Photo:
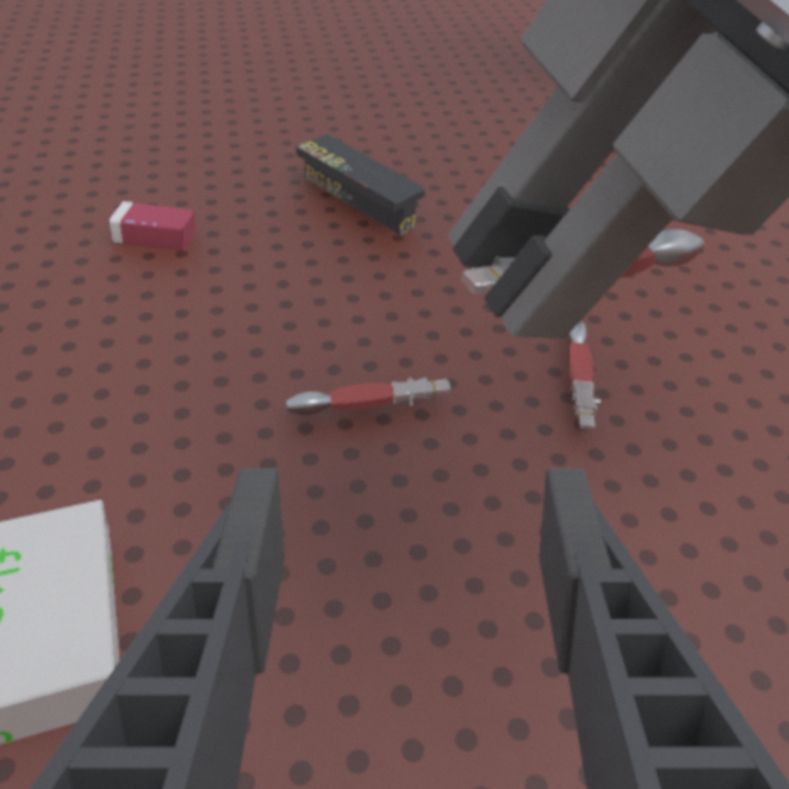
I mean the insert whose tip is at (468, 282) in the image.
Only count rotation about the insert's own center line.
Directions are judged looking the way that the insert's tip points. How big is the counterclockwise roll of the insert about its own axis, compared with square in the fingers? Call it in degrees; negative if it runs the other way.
-12
